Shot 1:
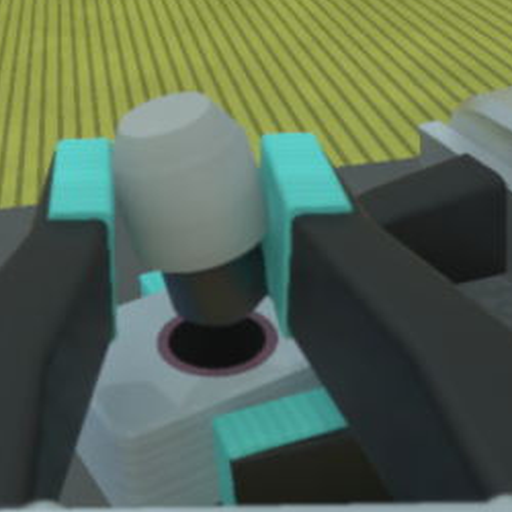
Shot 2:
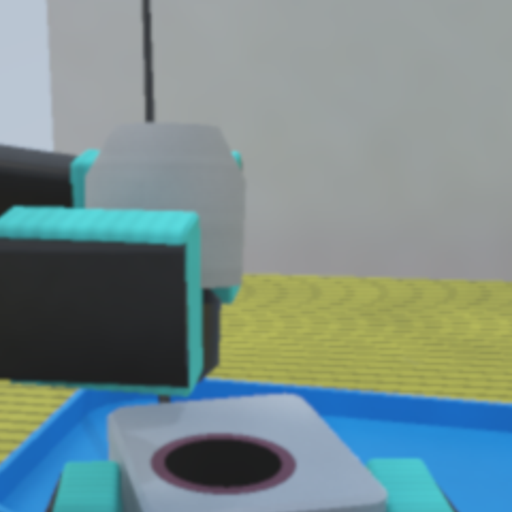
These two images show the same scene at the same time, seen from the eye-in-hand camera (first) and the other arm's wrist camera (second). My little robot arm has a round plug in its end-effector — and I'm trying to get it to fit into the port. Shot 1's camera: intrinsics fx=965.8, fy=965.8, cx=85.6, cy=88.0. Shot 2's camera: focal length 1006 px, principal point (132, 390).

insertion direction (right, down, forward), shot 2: [0.02, 0.93, 0.36]
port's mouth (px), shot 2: (222, 462)
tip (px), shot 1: (225, 303)
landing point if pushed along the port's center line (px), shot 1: (231, 369)
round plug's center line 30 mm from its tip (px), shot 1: (173, 143)

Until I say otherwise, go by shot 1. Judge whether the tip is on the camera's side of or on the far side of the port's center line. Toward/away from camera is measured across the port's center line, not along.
camera's side

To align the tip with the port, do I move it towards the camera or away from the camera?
away
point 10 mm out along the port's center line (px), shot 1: (211, 290)
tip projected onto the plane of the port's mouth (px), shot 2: (161, 460)
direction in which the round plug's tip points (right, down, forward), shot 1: [0.31, 0.89, 0.33]
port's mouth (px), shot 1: (216, 339)
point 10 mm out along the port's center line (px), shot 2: (223, 398)
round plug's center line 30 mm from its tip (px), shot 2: (165, 165)

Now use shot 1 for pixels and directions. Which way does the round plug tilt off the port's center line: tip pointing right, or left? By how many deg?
right, 10°
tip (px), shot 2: (160, 379)

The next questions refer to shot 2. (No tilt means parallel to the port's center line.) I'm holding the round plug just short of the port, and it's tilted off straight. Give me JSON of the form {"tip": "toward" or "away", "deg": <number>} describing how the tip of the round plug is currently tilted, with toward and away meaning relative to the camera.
{"tip": "toward", "deg": 10}

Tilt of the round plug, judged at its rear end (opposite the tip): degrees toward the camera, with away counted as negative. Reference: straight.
-10°

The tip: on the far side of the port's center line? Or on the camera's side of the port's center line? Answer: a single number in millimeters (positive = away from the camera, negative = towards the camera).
0.3
